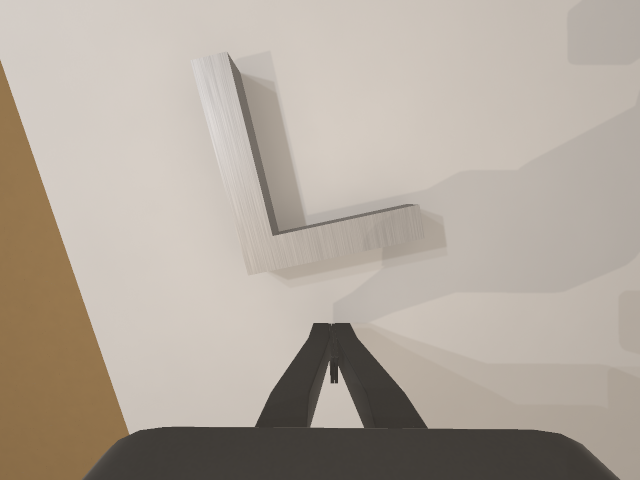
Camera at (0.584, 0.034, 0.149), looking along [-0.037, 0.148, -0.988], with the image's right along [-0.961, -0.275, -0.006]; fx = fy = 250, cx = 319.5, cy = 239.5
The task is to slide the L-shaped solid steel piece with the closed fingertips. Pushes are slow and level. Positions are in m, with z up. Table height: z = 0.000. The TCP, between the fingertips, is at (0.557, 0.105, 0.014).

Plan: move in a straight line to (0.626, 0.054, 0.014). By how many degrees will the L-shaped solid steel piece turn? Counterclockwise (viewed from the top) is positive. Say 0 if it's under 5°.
-24

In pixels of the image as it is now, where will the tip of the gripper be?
(237, 217)

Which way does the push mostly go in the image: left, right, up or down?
up

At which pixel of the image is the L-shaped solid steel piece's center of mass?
(287, 199)

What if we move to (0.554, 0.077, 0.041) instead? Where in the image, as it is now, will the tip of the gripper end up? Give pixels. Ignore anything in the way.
(359, 312)

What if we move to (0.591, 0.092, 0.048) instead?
(269, 328)
